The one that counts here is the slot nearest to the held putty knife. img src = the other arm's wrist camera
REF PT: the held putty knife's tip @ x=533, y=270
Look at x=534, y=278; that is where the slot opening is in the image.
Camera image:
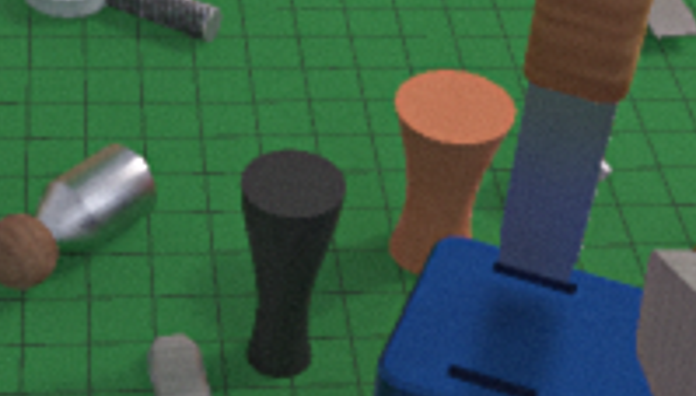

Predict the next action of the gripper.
Swing the held putty knife's top 9° away from the viewer, pivoting on its tip. Move the held putty knife 2.2 mm away from the viewer. Then guide it straight in.
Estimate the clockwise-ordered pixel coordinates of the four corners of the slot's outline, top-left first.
x=495, y=260, x=578, y=285, x=574, y=296, x=490, y=271
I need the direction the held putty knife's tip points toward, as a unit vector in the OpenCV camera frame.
[-0.02, 0.58, 0.81]
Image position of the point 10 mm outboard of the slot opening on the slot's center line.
x=544, y=237
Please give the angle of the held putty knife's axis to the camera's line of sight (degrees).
40°
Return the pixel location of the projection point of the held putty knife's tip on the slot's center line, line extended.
x=537, y=263
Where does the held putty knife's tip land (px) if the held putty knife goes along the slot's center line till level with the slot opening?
x=530, y=285
